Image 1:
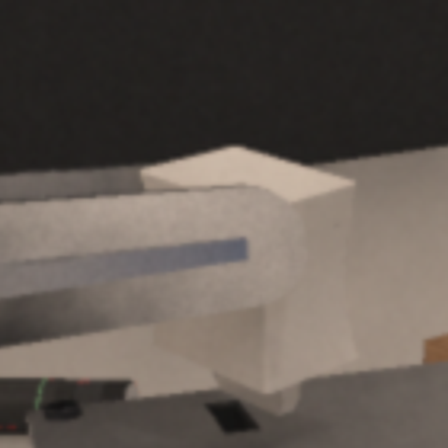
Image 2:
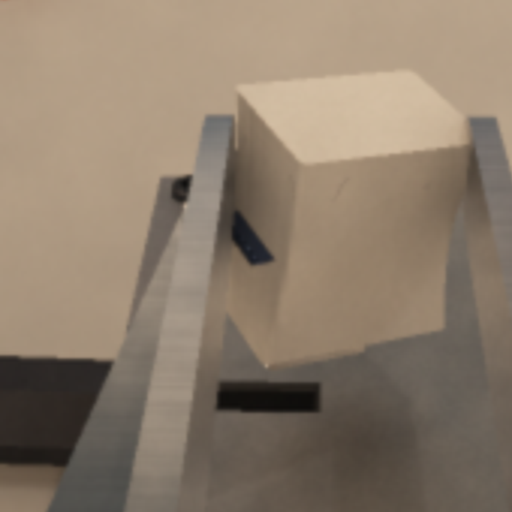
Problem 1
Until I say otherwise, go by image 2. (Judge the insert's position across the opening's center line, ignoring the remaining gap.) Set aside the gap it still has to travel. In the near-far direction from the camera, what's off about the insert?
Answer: It's too far from the camera.
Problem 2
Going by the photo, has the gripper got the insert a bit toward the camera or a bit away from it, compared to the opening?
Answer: A bit away from the camera, 2.2 mm.
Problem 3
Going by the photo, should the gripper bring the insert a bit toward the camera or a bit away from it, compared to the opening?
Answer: A bit toward the camera, 2.2 mm.
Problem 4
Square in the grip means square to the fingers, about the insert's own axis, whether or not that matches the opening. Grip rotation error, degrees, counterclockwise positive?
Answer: +29°
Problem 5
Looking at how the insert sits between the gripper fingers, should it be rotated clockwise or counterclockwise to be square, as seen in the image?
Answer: Clockwise
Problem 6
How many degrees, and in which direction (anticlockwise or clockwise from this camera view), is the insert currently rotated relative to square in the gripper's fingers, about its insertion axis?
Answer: 29°, anticlockwise
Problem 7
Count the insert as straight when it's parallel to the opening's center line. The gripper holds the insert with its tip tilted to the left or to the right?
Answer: The tip is tilted to the left.
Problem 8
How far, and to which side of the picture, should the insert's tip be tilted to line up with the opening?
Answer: 10° to the right
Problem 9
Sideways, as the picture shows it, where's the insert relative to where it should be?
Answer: Too far right
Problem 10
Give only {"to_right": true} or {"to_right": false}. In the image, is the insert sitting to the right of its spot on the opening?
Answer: {"to_right": true}
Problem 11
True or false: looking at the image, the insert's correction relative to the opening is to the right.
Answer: False
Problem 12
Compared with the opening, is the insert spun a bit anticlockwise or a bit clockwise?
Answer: anticlockwise
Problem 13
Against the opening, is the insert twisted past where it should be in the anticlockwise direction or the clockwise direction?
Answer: anticlockwise
